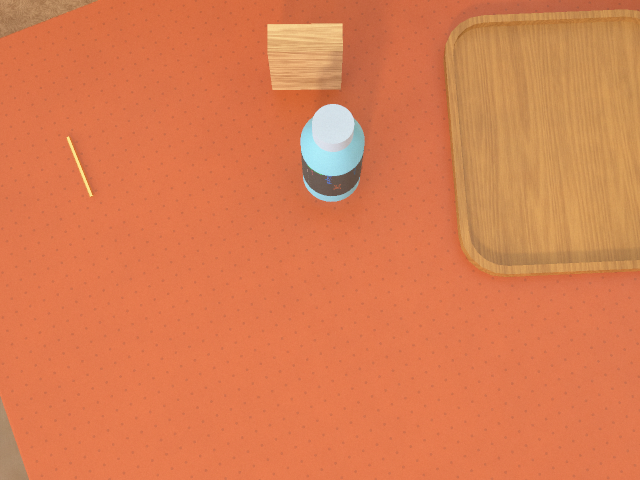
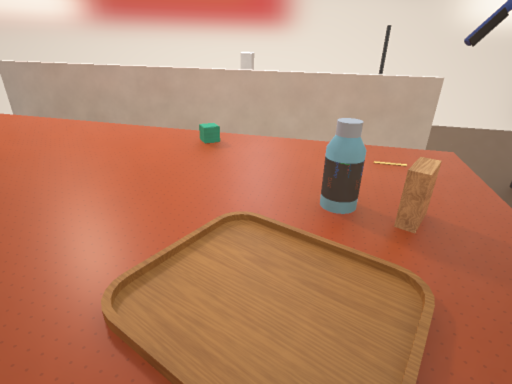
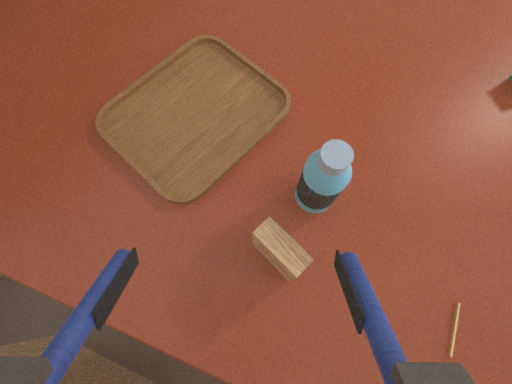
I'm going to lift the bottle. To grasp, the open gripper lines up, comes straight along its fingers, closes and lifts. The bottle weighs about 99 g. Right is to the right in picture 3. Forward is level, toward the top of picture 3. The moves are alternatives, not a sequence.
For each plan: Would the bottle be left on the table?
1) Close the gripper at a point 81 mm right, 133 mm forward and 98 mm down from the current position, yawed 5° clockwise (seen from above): Yes.
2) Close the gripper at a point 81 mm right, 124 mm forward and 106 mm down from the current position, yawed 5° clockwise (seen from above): No.
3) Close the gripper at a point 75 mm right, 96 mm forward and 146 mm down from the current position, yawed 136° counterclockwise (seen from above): No.
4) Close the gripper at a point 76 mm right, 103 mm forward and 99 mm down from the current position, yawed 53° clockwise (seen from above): No.
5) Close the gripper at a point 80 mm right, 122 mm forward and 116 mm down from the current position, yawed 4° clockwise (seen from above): No.
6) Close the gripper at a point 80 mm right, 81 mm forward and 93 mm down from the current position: Yes.
